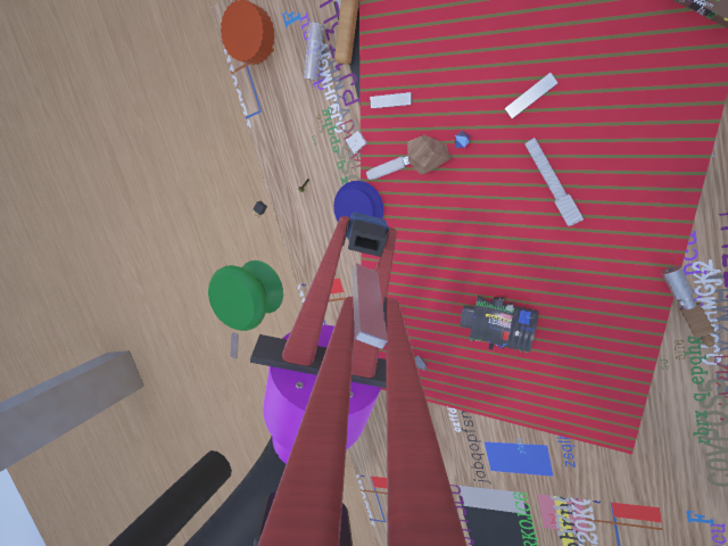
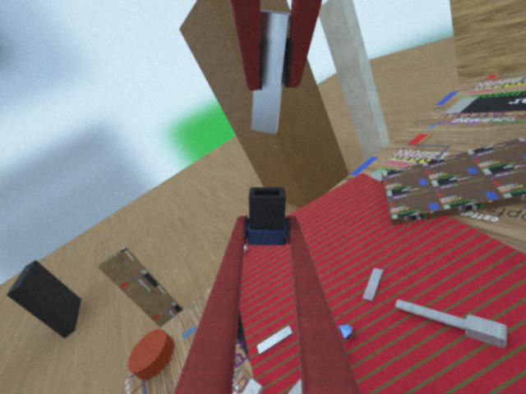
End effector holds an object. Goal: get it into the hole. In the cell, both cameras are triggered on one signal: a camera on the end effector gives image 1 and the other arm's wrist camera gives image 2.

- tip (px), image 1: (364, 270)
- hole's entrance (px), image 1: (367, 243)
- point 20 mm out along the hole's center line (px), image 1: (367, 259)
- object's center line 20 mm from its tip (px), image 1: (367, 299)
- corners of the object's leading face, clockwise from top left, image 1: (356, 262), (377, 272), (373, 278), (351, 269)
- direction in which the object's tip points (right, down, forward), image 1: [-0.06, -0.55, 0.83]
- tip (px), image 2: (264, 130)
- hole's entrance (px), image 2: (267, 192)
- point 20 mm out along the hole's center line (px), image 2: (267, 152)
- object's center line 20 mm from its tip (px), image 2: (268, 82)
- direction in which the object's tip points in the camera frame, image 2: [-0.08, 0.80, 0.60]
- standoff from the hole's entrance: 3.03 cm
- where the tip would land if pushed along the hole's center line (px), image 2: (264, 193)
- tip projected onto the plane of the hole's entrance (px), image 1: (364, 245)
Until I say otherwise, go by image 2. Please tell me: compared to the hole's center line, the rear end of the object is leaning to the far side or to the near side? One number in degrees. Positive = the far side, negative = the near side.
-8
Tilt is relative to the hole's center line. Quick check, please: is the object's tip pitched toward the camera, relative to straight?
No
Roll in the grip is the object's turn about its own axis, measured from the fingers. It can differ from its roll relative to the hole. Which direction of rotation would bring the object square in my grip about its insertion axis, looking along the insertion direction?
Counterclockwise
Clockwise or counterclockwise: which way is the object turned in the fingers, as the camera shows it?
clockwise
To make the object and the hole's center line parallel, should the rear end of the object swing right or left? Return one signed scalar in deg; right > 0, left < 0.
-5
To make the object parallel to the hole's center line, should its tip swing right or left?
right
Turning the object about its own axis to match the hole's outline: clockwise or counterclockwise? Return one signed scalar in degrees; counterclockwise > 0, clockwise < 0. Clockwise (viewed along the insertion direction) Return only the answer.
15
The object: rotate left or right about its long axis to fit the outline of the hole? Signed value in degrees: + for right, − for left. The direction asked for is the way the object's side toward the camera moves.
15
